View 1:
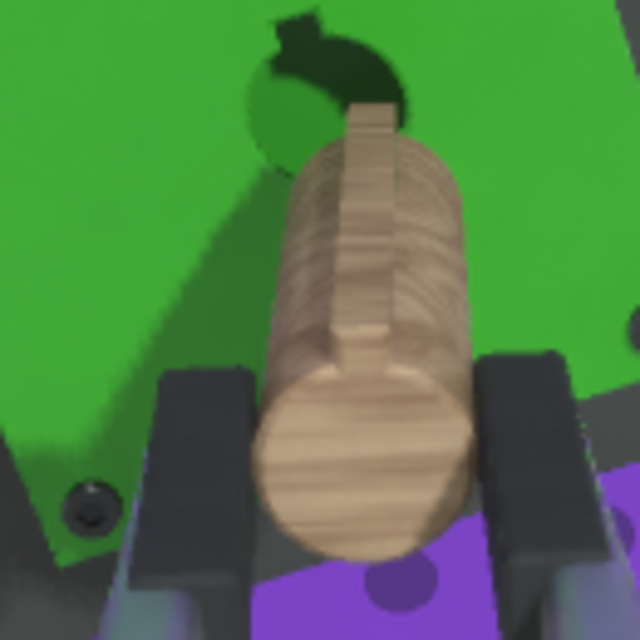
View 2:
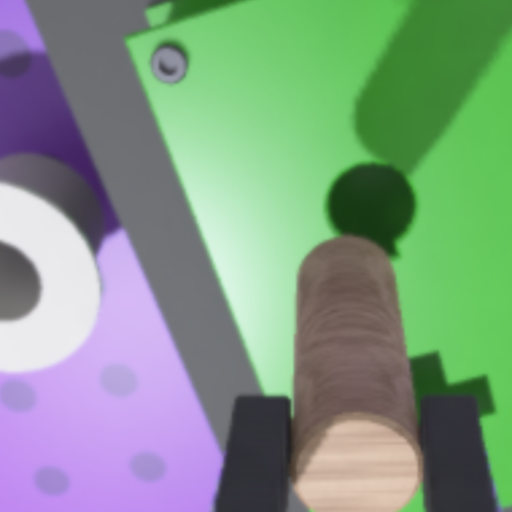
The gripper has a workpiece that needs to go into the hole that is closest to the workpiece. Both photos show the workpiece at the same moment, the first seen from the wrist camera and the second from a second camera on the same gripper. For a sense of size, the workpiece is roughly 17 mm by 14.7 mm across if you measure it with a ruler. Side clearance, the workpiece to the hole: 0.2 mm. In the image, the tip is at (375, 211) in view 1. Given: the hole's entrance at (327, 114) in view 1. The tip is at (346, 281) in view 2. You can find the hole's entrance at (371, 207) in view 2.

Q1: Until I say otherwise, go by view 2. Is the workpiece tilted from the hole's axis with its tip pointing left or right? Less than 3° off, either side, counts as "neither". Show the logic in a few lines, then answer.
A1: Tip at (346, 281)
30 mm back along its center line: (351, 382)
If it were straight, that would be at (344, 381)
The difference has a component of 7.7 px right
At about 8.06 px/mm, that's 7.7 / 8.06 = 1.0 mm
Its rear end leans asin(1.0 / 30) = 2° that way, so its tip points left
Answer: neither
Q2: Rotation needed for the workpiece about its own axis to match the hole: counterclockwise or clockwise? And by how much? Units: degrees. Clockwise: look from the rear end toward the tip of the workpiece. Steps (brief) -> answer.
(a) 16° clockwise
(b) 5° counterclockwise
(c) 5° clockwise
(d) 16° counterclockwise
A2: Across its tip, its midline runs from (301, 282) to (390, 280)
Matched to the hole, that would run from (303, 293) to (389, 269)
So it's rolled about 16° clockwise
Answer: d
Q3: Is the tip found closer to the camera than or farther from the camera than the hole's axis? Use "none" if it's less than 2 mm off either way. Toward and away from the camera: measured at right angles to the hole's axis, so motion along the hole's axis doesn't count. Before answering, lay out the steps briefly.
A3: View 2: tip at (346, 281), hole at (371, 207)
View 1: tip at (375, 211), hole at (327, 114)
Let g be the gap along the axis, d the offset away from view 2's camera, and s the offset to the right in view 2
s ≈ -4.1 mm
In view 2 it looks 10.5 mm out along the axis: 0.35 g + 0.94 d + 0.03 s = 10.5
In view 1 it looks 8.2 mm out along the axis: 0.3 g - 0.95 d + 0.04 s = 8.2
Solving: g = 29.2 mm, d = 0.4 mm
Answer: none
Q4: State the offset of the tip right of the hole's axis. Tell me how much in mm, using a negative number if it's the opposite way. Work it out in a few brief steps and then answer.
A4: Tip at (346, 281), hole at (371, 207)
Gap along the axis ≈ 29.1 mm
Pushed straight in, it lands at (347, 210)
Its miss has a component of 24.2 px left
Scale that way ≈ 5.9 px/mm
Offset = 24.2 / 5.9 = 4.1 mm
Answer: -4.1
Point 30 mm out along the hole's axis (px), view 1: (327, 222)
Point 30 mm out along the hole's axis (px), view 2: (373, 280)
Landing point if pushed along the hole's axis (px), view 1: (370, 107)
